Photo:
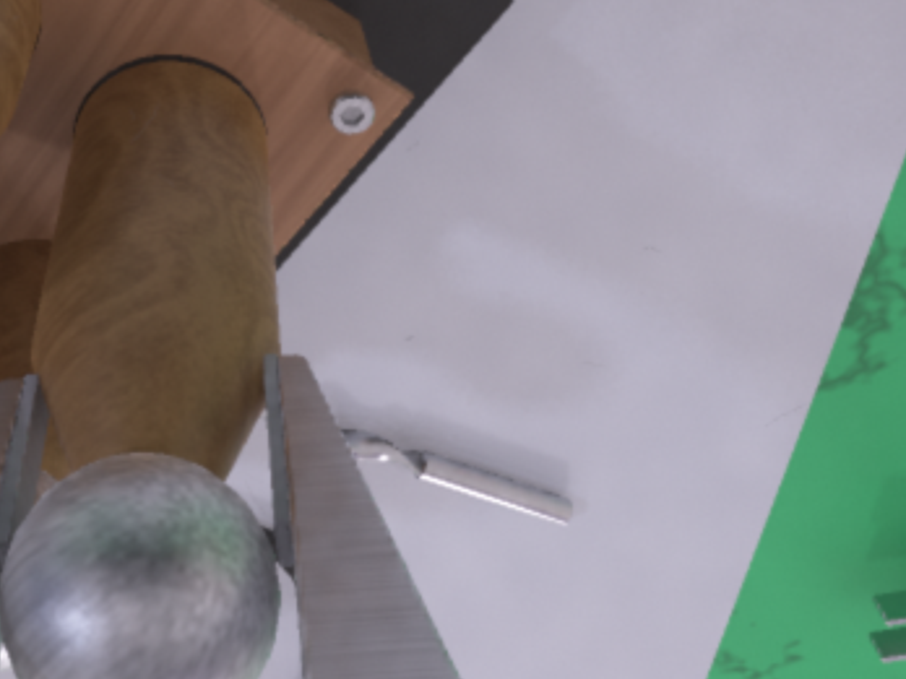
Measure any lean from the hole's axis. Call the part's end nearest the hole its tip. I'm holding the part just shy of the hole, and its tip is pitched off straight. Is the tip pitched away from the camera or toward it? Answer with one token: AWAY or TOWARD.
TOWARD
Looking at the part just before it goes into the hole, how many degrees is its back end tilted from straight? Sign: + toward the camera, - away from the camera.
-2°
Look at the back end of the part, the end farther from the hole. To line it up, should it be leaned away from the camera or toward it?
Toward it
